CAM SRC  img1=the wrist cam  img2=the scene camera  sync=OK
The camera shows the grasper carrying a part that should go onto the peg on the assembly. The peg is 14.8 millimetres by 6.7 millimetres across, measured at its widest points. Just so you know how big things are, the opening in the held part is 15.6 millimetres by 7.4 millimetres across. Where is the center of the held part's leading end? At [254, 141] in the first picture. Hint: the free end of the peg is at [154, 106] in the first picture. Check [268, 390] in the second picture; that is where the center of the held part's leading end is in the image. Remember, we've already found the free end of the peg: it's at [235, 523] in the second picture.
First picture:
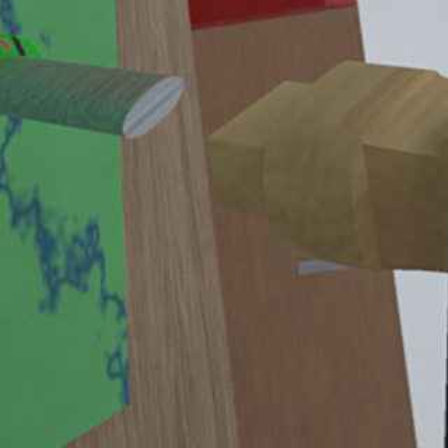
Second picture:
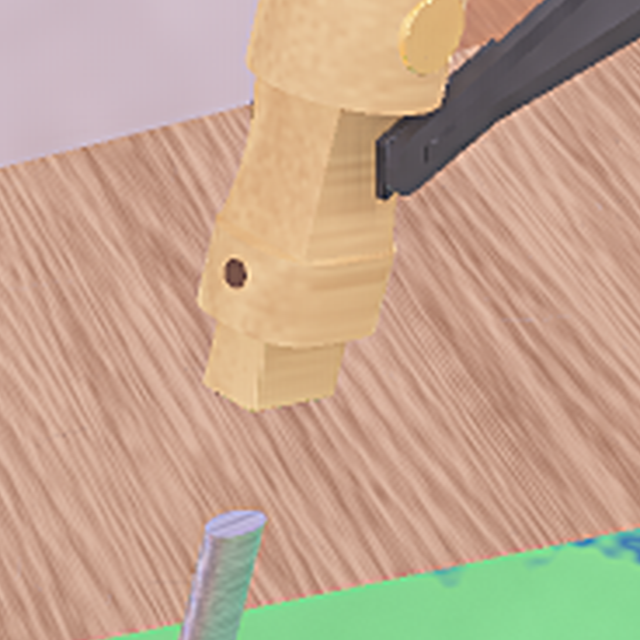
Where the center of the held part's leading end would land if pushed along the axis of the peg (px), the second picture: [238, 515]
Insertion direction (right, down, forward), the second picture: [-0.25, 0.92, 0.29]
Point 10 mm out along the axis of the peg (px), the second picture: [248, 468]
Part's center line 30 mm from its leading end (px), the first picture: [424, 169]

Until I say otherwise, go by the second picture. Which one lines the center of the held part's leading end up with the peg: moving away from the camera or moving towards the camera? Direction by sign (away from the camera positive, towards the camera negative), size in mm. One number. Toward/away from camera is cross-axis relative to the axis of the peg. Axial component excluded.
-3.1
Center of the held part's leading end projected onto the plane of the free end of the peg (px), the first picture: [146, 123]

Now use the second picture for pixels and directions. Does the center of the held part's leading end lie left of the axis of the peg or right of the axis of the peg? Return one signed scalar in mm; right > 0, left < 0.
0.1
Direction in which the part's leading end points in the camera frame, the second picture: [-0.25, 0.92, 0.29]

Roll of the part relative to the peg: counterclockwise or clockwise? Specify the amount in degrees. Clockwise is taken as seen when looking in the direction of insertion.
Clockwise, 10°

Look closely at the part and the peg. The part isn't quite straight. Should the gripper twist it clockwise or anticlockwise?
anticlockwise
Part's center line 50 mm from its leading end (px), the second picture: [338, 102]

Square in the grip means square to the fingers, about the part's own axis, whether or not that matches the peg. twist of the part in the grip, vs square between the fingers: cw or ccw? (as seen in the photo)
cw

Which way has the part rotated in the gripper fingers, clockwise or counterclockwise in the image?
Clockwise
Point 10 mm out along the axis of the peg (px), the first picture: [199, 113]
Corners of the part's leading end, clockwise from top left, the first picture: [203, 138], [286, 78], [297, 143], [218, 209]
